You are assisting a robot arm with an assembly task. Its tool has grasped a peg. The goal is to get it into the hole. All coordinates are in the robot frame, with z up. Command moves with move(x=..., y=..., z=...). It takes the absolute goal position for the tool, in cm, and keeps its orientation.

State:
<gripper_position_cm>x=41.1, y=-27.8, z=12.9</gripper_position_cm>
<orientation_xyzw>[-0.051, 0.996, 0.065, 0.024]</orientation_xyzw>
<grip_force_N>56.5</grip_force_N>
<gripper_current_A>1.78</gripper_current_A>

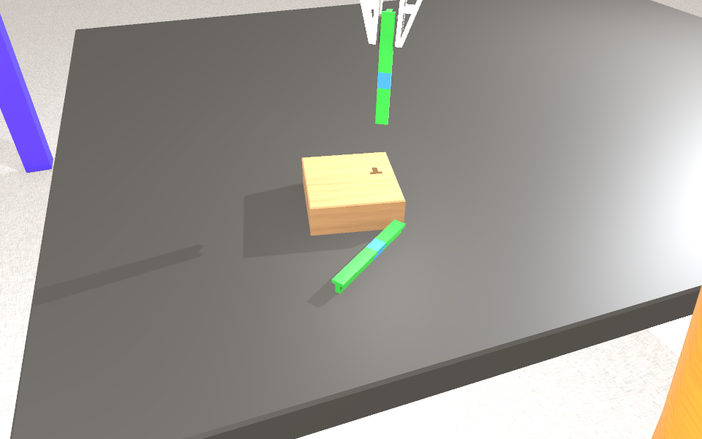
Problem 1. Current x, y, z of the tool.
x=41.1, y=-27.8, z=12.9
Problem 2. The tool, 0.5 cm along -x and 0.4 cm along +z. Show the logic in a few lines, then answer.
Now at x=41.1, y=-27.8, z=12.9
Move by x=-0.5, y=0.0, z=0.4
x: 41.1 - 0.5 = 40.6
y: -27.8 + 0.0 = -27.8
z: 12.9 + 0.4 = 13.3
So: move(x=40.6, y=-27.8, z=13.3)
